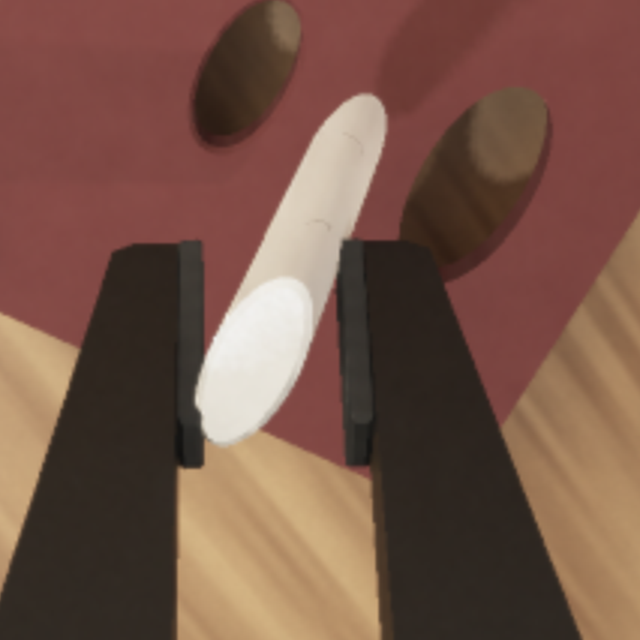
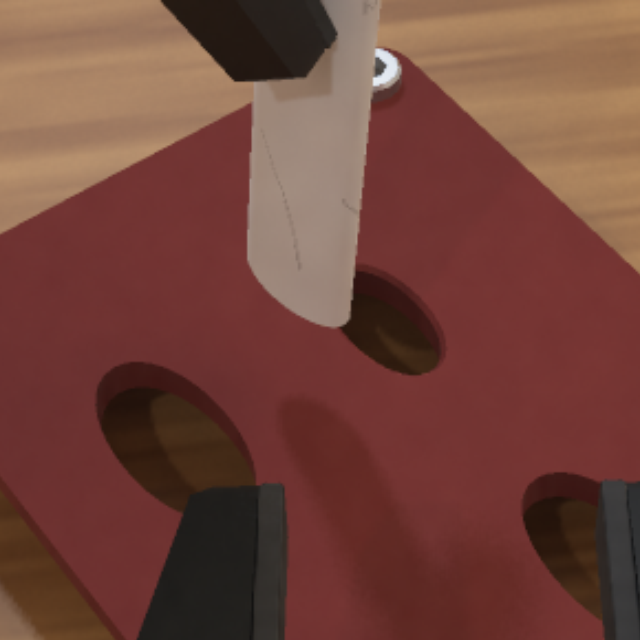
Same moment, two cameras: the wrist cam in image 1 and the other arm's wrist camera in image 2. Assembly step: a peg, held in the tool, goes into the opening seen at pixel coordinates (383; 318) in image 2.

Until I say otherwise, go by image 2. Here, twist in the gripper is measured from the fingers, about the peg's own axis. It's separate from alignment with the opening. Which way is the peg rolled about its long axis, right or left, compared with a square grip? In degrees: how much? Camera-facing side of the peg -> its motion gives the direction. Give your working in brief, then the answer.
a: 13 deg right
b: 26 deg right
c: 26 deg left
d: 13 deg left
Across its tip, its midline runs from (275, 296) to (319, 277)
Square in the fingers, that would run from (284, 302) to (310, 271)
So it's rolled about 26° left
Final answer: c
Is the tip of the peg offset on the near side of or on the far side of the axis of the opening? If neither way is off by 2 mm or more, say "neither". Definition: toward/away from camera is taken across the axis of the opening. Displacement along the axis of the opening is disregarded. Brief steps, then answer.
Image 2: tip at (297, 286), opening at (383, 318)
Image 1: tip at (340, 160), opening at (247, 76)
Let g be the gap along the axis, d the offset away from image 2's camera, and s the offset to the right in image 2
s ≈ -8.3 mm
In image 2 it looks 3.4 mm out along the axis: 0.64 g + 0.76 d + 0.02 s = 3.4
In image 1 it looks 8.8 mm across the axis (right is positive): -0.85 d - 0.52 s = 8.8
Solving: g = 11.8 mm, d = -5.3 mm
Final answer: near side
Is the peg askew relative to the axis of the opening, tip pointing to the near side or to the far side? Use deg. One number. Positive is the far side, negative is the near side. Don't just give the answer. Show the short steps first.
Tip at (297, 286)
20 mm back along its center line: (309, 116)
If it were straight, that would be at (282, 136)
The difference has a component of 20.3 px to the far side
At about 8.11 px/mm, that's 20.3 / 8.11 = 2.5 mm
Its rear end leans asin(2.5 / 20) = 7° that way, so its tip points to the near side
Final answer: -7
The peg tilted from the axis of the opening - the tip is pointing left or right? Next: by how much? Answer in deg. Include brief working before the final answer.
Tip at (297, 286)
20 mm back along its center line: (309, 116)
If it were straight, that would be at (282, 136)
The difference has a component of 27.6 px right
At about 11.32 px/mm, that's 27.6 / 11.32 = 2.4 mm
Its rear end leans asin(2.4 / 20) = 7° that way, so its tip points left
Final answer: left, 7 deg
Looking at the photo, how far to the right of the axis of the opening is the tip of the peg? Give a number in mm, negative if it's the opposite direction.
-8.3
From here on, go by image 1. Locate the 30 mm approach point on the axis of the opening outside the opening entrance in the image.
(245, 184)
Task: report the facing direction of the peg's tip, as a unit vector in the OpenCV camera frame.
[0.18, -0.38, 0.91]
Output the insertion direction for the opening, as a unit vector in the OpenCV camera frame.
[0.01, -0.42, 0.91]
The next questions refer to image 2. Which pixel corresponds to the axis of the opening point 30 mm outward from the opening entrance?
(373, 102)
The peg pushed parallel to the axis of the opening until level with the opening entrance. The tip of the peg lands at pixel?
(305, 363)
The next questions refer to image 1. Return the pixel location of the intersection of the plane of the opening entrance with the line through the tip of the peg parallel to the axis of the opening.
(335, 119)
